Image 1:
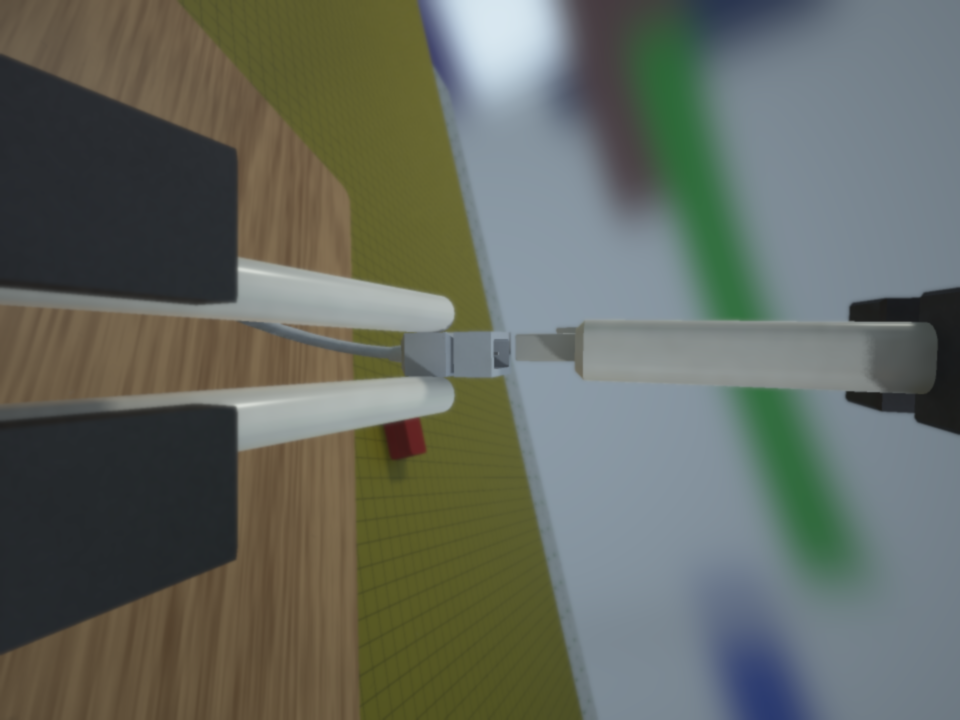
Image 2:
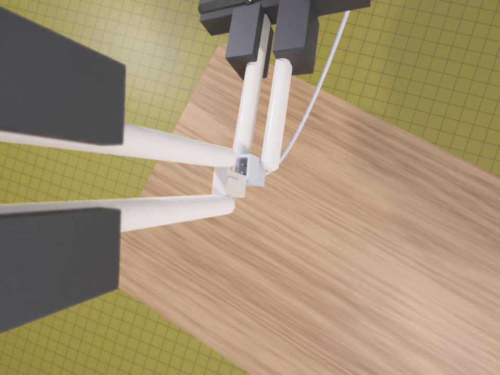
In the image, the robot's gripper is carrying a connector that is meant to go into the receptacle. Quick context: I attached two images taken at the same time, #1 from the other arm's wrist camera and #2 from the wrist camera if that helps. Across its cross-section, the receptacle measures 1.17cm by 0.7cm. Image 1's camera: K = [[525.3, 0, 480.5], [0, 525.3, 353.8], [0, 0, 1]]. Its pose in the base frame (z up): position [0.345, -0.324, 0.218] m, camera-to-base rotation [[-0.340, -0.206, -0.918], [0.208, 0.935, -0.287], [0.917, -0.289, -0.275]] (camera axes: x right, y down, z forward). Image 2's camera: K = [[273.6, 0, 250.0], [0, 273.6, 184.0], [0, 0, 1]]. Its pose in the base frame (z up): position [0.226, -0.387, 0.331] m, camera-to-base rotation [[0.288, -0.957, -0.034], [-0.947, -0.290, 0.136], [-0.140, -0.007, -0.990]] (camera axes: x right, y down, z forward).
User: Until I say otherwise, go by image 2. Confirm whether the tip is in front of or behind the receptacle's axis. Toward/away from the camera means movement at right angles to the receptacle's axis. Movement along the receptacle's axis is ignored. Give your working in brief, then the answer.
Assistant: Image 2: tip at (239, 186), receptacle at (241, 168)
Image 1: tip at (522, 347), receptacle at (501, 353)
Let g be the gap along the axis, d the offset away from image 2's camera, and s the offset downward in image 2
s ≈ 9.5 mm
In image 2 it looks -2.5 mm out along the axis: 0.47 g + 0.88 d - 0.06 s = -2.5
In image 1 it looks 5.3 mm out along the axis: 0.95 g - 0.05 d + 0.31 s = 5.3
Solving: g = 2.3 mm, d = -3.4 mm
Answer: in front
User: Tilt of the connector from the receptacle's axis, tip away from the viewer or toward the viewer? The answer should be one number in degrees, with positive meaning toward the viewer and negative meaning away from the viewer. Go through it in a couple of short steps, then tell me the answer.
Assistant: Tip at (239, 186)
20 mm back along its center line: (220, 180)
If it were straight, that would be at (220, 182)
The difference has a component of 0.4 px away from the viewer
At about 1.9 px/mm, that's 0.4 / 1.9 = 0.2 mm
Its back end leans asin(0.2 / 20) = 1° that way, so its tip points toward the viewer
Answer: 1
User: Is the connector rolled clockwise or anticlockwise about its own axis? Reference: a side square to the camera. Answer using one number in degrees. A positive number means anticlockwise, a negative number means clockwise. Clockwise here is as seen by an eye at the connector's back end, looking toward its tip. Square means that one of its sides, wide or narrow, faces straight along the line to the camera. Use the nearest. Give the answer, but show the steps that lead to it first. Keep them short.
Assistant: Across its tip, its midline runs from (238, 197) to (240, 175)
Square to the camera, that would run from (236, 197) to (242, 176)
So it's rolled about 12° anticlockwise
Answer: 12
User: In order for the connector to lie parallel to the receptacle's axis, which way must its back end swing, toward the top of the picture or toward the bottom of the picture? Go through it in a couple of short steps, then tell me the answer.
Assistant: Tip at (239, 186)
20 mm back along its center line: (220, 180)
If it were straight, that would be at (220, 182)
The difference has a component of 1.8 px toward the top of the picture
At about 2.21 px/mm, that's 1.8 / 2.21 = 0.8 mm
Its back end leans asin(0.8 / 20) = 2° that way, so its tip points toward the bottom of the picture
Answer: down
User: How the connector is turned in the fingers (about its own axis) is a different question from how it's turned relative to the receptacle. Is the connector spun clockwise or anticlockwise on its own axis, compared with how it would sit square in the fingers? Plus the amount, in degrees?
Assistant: 0°
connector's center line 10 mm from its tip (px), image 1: (560, 346)
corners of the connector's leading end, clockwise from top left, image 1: (514, 333), (528, 333), (529, 359), (515, 361)
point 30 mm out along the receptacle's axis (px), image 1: (632, 353)
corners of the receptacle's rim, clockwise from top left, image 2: (236, 157), (247, 157), (246, 179), (234, 178)
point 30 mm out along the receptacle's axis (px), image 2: (210, 157)
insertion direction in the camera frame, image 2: [0.41, 0.09, 0.91]
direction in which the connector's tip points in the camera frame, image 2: [0.41, 0.14, 0.90]
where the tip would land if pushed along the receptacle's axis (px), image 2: (241, 186)
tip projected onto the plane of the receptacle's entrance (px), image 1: (513, 347)
